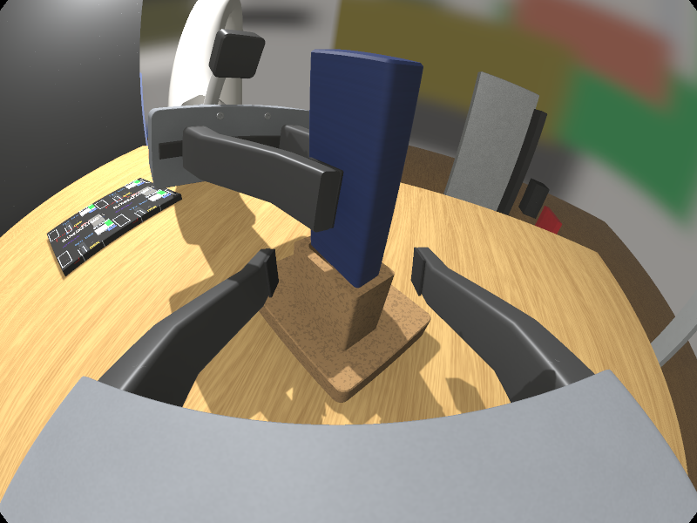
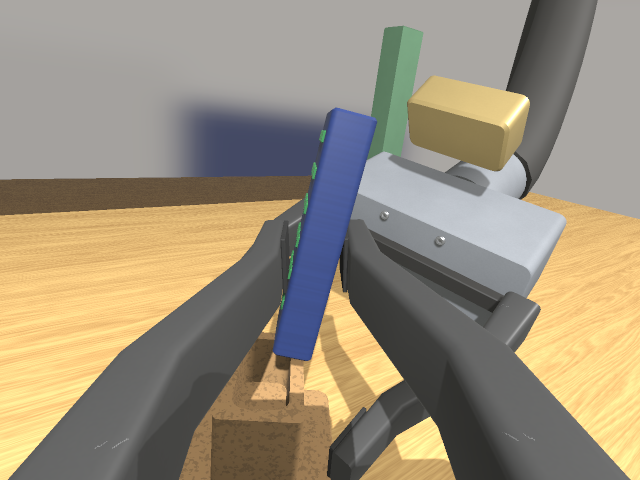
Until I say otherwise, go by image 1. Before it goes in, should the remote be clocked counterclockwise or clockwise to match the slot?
counterclockwise
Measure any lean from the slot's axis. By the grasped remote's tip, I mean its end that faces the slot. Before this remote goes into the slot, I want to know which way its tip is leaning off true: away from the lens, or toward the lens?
Away from the lens
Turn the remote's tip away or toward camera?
toward
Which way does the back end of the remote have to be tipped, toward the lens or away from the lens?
Away from the lens
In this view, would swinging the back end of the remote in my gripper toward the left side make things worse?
Yes
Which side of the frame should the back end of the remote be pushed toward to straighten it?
Right
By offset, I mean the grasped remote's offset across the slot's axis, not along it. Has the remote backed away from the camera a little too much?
No
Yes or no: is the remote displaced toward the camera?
Yes
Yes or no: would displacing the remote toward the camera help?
No
